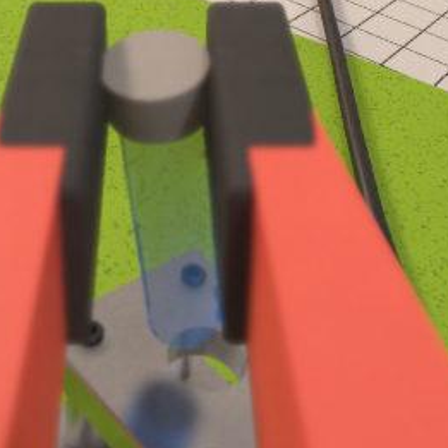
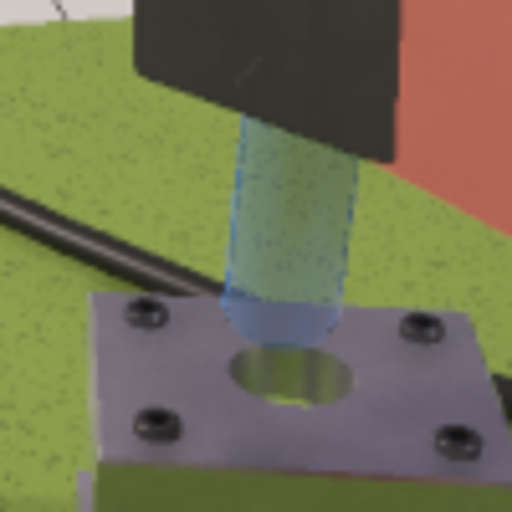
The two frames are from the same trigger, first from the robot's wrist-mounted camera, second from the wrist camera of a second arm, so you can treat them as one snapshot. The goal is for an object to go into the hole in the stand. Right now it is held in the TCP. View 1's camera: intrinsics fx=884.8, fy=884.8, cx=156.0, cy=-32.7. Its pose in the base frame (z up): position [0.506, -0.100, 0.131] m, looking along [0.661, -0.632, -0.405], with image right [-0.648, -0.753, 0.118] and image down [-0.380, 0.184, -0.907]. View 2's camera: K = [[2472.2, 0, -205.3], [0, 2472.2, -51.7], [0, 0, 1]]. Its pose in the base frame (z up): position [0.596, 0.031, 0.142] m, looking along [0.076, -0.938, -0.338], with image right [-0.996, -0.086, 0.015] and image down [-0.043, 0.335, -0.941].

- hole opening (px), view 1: [207, 358]
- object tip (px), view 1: [184, 318]
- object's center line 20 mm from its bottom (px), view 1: [173, 223]
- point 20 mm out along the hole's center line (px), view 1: [227, 252]
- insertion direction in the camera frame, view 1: [-0.12, 0.91, 0.41]
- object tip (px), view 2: [280, 314]
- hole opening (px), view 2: [291, 373]
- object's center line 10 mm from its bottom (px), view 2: [290, 231]
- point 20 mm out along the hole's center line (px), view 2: [309, 179]
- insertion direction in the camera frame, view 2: [-0.01, 0.94, 0.34]
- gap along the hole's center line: 8.2 mm
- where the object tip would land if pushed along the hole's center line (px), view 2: [272, 394]
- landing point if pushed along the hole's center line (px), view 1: [177, 361]
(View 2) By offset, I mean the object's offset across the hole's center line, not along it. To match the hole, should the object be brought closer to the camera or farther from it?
Farther
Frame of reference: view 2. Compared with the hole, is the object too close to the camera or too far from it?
Too close
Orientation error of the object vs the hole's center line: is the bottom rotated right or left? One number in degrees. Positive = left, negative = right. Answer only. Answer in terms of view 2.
+1
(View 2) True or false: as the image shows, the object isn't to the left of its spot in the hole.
False
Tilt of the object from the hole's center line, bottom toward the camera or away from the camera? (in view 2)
away
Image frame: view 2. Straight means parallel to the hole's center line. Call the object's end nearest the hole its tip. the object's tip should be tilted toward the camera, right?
yes
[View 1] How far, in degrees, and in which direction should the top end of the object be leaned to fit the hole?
10° to the right
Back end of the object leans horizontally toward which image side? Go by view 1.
Left
